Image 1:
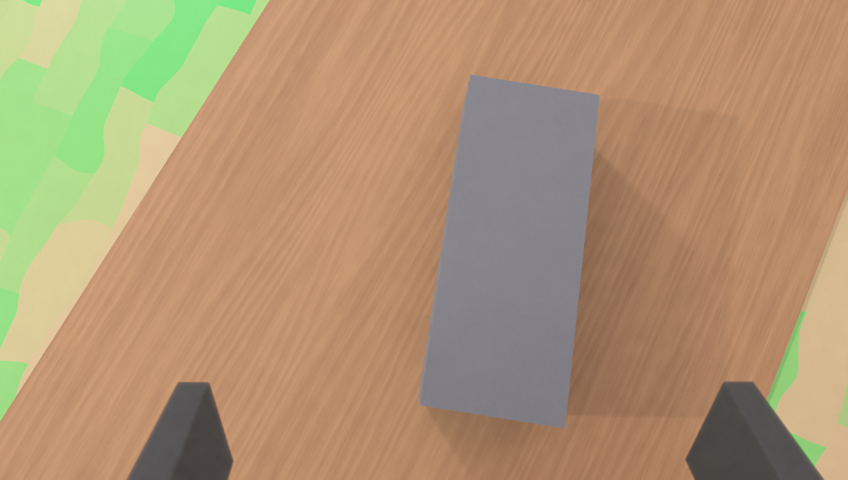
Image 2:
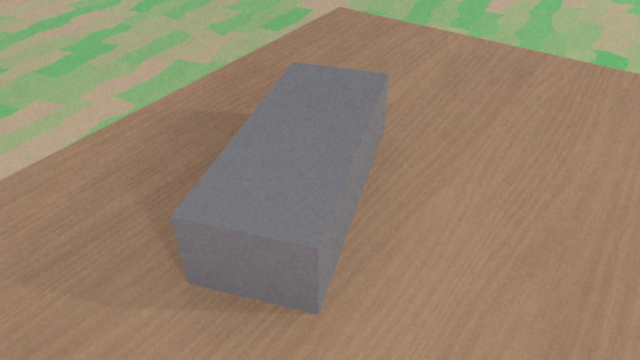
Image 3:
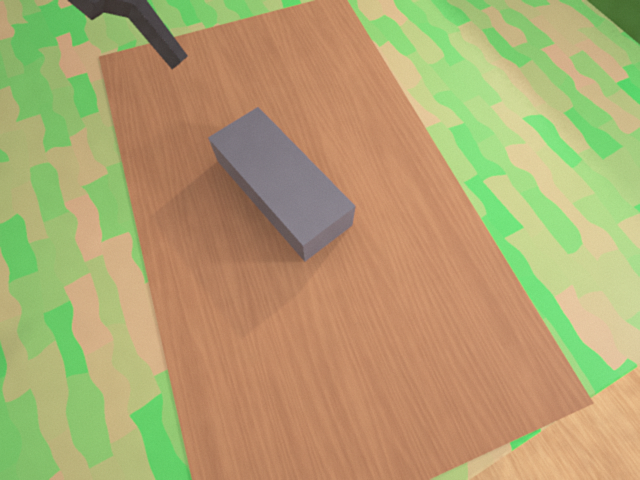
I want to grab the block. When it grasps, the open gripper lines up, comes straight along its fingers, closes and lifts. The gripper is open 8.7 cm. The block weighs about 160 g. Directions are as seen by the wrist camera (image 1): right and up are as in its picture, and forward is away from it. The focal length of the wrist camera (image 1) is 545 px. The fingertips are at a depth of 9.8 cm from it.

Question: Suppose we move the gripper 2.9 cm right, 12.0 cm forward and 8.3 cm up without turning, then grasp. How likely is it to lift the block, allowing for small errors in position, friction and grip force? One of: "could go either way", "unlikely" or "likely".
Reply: likely
